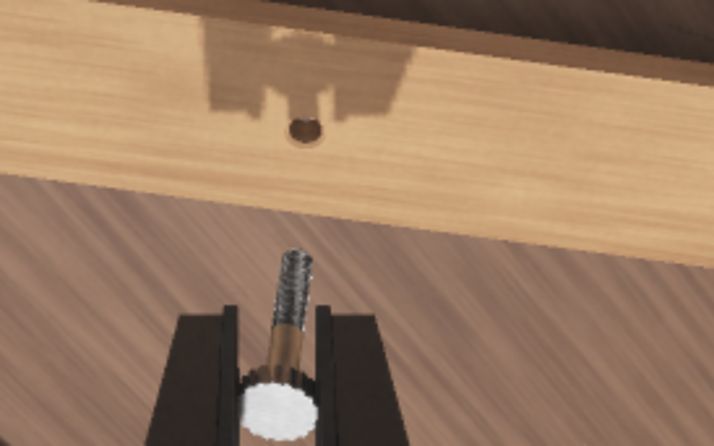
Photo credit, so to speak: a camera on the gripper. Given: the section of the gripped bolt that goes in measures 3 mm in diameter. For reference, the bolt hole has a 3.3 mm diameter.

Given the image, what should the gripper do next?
Swing the gripped bolt's tail end 5 degrees right, pivoting on its tip. Shift the gripped bolt 0.6 mm right and 5.1 mm to the near side. Then slide it straight in.
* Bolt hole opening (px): (305, 132)
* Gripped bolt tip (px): (297, 259)
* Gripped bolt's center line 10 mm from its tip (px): (286, 342)
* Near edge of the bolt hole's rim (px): (305, 119)
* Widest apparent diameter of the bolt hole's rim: 34 px
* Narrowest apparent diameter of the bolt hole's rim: 26 px
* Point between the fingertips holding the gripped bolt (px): (277, 367)
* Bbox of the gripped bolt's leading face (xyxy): [281, 247, 313, 270]
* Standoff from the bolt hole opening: 11.9 mm
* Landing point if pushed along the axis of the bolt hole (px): (299, 171)
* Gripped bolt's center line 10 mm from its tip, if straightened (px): (295, 342)
